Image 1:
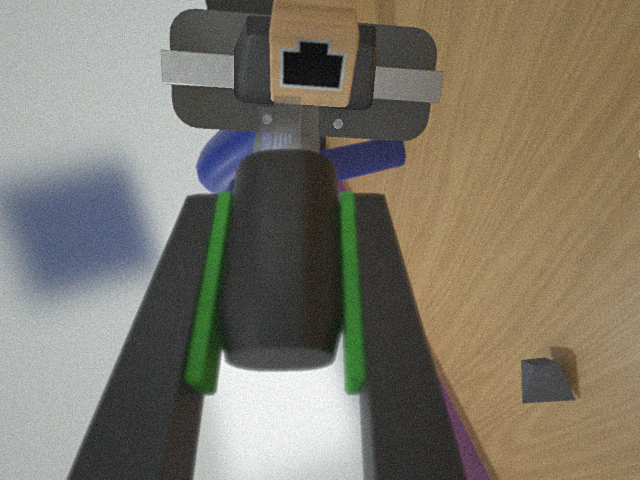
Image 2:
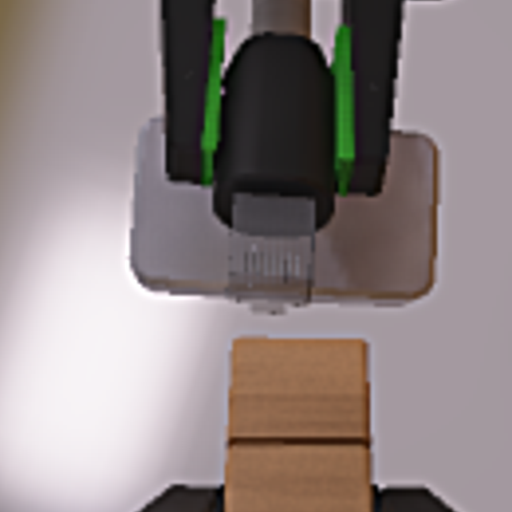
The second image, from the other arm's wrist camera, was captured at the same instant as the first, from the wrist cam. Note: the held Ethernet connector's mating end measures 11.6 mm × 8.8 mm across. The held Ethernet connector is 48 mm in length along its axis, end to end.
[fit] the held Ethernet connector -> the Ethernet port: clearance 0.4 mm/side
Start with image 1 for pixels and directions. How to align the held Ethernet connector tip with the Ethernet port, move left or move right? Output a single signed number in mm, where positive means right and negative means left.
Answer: 4
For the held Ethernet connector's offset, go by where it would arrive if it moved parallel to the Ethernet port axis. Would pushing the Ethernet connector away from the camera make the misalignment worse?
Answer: Yes
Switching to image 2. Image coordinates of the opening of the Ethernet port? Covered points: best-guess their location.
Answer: (299, 376)
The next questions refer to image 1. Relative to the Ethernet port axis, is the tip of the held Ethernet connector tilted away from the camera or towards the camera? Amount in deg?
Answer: towards, 4 degrees
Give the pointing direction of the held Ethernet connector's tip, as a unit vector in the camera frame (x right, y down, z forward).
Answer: [-0.02, -0.84, 0.54]
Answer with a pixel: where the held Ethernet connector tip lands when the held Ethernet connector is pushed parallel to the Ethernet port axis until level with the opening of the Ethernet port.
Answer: (291, 86)
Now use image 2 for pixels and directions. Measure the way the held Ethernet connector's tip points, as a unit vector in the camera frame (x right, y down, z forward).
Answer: [-0.02, 0.75, -0.66]
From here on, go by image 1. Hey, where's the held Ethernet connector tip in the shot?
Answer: (289, 119)
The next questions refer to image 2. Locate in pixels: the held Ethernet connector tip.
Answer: (269, 291)
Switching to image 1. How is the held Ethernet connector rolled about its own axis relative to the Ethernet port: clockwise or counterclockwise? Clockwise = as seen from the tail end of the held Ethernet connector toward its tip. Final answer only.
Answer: counterclockwise
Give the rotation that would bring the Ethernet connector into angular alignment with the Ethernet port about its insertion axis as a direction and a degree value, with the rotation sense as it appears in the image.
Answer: clockwise 5 deg
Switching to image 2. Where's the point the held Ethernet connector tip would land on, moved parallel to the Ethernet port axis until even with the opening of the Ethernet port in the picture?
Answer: (267, 357)
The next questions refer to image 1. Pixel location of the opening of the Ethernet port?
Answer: (312, 70)
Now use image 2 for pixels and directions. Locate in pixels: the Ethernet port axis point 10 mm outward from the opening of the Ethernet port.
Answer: (300, 319)
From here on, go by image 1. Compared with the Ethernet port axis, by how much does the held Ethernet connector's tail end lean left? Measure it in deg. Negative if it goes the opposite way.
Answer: -1
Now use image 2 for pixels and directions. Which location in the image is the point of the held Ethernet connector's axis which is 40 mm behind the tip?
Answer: (278, 91)
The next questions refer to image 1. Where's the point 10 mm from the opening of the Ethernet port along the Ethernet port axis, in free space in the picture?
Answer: (312, 97)
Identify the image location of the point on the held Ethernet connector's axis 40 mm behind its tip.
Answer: (282, 306)
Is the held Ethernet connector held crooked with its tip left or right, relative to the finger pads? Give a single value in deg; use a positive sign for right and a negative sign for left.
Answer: -1
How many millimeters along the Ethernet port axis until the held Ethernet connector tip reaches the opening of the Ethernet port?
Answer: 12 mm
